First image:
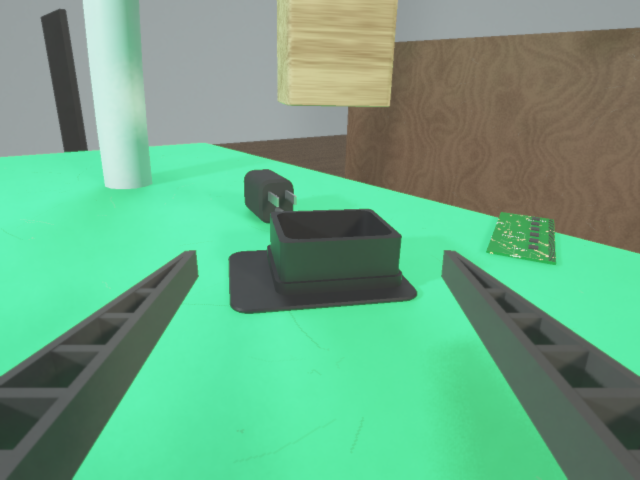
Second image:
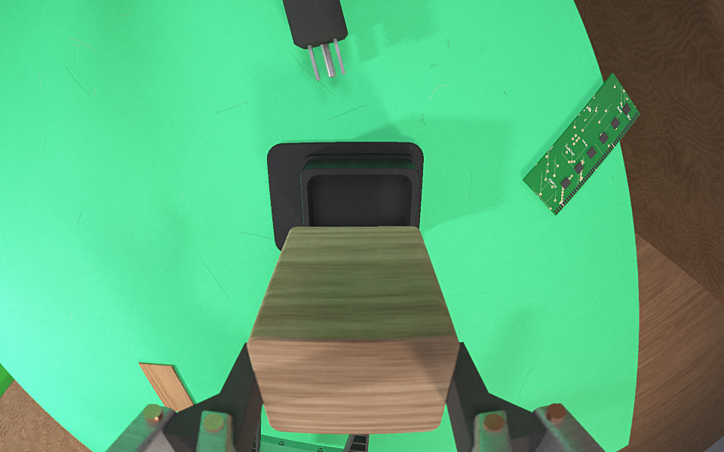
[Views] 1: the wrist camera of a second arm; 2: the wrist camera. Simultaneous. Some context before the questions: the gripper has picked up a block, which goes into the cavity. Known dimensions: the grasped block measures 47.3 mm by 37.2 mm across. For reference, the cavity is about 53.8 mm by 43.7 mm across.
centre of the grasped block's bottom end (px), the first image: [330, 104]
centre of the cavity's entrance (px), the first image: [331, 223]
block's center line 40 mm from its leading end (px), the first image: [333, 10]
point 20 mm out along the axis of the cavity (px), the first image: [333, 185]
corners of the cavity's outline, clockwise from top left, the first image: [275, 212], [368, 209], [395, 234], [286, 239]
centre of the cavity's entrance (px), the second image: [359, 214]
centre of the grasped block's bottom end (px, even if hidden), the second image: [354, 271]
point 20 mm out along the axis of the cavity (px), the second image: [360, 230]
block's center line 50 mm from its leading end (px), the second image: [354, 370]
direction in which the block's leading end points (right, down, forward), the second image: [-0.01, -0.41, 0.91]
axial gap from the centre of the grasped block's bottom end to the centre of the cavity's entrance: 59 mm
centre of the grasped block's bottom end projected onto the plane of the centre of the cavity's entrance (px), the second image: [355, 212]
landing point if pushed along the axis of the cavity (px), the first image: [326, 222]
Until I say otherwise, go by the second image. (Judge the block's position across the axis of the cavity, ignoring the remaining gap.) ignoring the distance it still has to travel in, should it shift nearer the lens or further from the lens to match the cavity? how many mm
further from the lens, 1 mm
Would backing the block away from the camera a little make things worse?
No
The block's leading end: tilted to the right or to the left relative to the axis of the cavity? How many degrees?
0°
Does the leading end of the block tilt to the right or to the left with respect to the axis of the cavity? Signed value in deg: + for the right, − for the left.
0
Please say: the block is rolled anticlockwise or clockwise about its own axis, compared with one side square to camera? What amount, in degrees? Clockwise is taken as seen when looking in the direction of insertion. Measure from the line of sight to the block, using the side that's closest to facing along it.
anticlockwise, 1°
